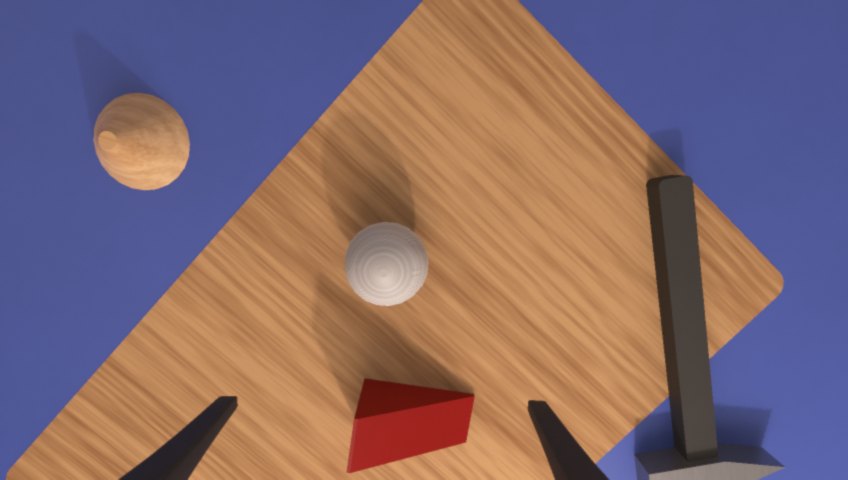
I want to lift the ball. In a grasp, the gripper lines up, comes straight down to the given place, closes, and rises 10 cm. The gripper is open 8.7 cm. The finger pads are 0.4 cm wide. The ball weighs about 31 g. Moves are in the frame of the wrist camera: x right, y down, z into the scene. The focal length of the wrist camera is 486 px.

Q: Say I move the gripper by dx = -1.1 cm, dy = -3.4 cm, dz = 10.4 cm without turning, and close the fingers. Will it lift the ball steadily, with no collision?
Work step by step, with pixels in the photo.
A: Open fingertips: (292, 267) and (462, 270)
Their height above the table: 4.3 cm
Way in: clear.
The fingers overlap it by 0.3 cm from their tips.
They meet a corner or a slope.
That's too steep for friction to hold.
Answer: No.

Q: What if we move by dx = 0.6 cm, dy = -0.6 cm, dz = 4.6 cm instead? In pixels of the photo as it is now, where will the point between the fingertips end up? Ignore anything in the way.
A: (409, 349)

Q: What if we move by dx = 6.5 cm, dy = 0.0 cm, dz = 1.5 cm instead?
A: (583, 388)
